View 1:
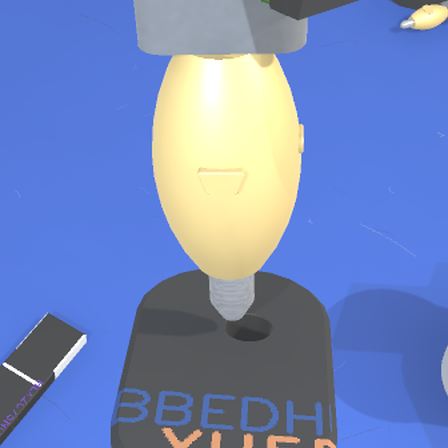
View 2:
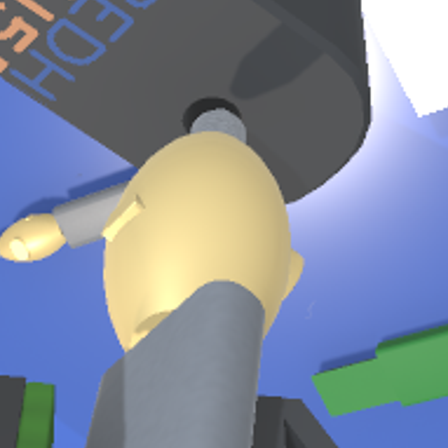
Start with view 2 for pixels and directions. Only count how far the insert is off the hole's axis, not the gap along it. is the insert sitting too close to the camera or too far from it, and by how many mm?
too close to the camera, 1.4 mm
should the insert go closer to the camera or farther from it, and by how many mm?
farther from the camera, 1.4 mm
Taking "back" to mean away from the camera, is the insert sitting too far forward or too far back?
too far forward
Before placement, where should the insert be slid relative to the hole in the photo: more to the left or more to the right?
It should be slid more to the left.
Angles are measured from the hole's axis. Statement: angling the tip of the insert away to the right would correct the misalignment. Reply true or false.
false
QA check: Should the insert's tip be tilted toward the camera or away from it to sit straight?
The tip should be tilted 9° toward the camera.
